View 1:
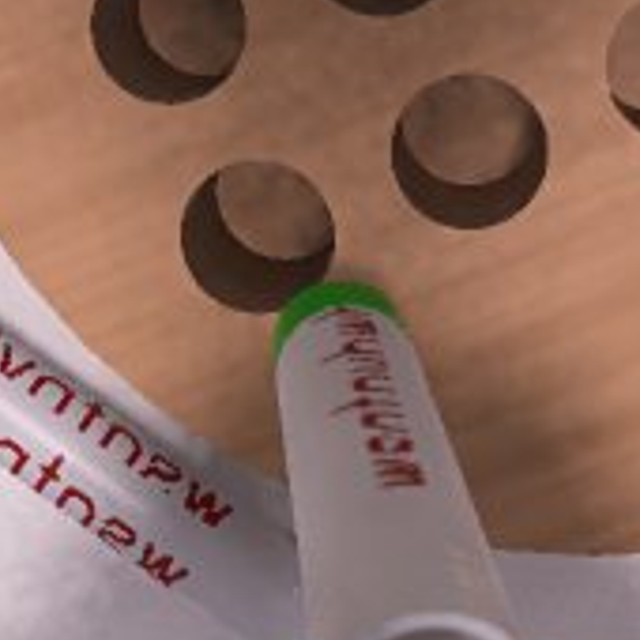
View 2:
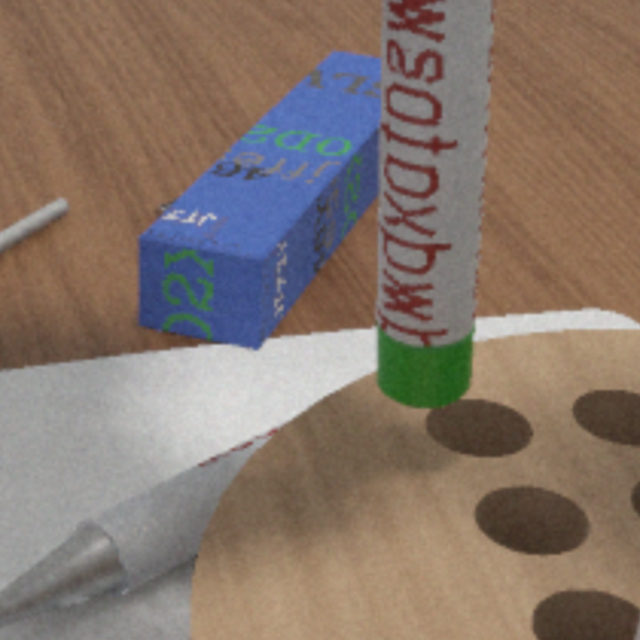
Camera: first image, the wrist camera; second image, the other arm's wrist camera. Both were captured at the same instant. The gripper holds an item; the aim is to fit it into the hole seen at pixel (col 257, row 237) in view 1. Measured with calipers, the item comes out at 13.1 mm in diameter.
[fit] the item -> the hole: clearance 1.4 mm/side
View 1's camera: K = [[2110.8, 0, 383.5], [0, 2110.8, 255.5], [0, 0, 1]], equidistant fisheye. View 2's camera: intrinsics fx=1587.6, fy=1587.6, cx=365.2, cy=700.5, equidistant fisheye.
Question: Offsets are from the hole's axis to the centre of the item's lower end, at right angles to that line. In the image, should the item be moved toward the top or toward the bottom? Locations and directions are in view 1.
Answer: Top
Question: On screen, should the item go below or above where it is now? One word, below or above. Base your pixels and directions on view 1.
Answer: above
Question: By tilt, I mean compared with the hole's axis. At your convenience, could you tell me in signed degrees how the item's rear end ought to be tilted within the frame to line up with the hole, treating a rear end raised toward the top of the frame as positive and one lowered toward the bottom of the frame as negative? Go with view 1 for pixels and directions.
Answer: +3°
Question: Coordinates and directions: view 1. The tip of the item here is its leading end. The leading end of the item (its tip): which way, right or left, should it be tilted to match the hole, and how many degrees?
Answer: Right, 7°
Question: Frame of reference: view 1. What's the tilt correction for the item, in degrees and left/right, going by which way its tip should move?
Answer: 7° right
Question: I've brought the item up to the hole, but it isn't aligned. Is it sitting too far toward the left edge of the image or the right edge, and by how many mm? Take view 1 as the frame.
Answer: The right edge, 9.0 mm
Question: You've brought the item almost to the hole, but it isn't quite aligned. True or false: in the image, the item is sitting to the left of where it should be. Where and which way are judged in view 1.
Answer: False
